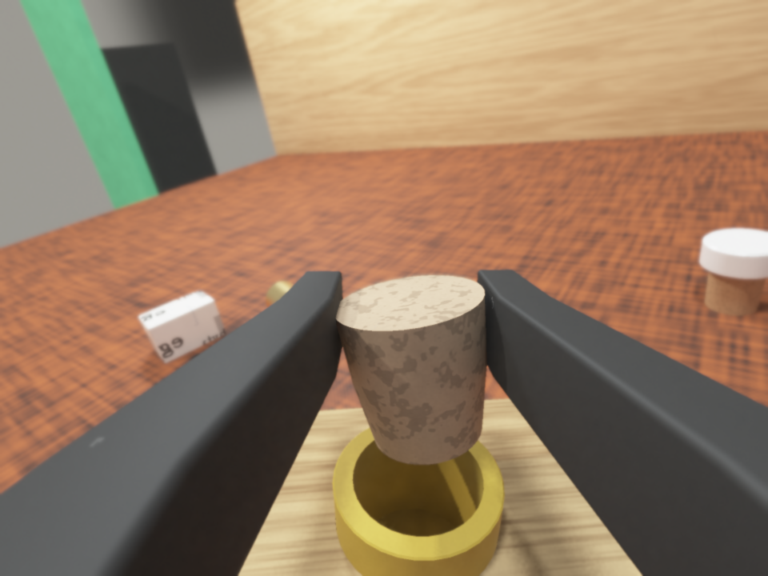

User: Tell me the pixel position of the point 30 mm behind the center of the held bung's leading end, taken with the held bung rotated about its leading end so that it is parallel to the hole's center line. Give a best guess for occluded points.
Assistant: (432, 317)

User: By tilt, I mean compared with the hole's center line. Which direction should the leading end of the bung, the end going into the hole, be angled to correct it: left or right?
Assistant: left

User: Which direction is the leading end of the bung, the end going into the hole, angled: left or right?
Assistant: right

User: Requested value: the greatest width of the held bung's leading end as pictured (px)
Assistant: 108 px

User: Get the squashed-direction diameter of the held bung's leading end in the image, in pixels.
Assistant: 67 px

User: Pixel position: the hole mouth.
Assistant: (417, 475)

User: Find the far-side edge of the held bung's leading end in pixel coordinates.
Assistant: (429, 396)

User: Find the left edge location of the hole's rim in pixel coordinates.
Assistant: (353, 469)

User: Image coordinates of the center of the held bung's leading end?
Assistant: (427, 426)

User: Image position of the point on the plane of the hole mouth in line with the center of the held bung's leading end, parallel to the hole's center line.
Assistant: (425, 463)

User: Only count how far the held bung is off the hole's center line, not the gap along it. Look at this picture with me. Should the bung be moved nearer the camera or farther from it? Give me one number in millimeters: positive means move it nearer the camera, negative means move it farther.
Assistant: +3.8 mm

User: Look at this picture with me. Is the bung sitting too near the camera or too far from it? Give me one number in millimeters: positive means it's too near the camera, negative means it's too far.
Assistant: -3.8 mm

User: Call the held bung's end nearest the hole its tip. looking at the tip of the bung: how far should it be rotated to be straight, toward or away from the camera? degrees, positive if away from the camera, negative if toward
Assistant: +7°

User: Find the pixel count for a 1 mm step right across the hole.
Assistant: 4.1
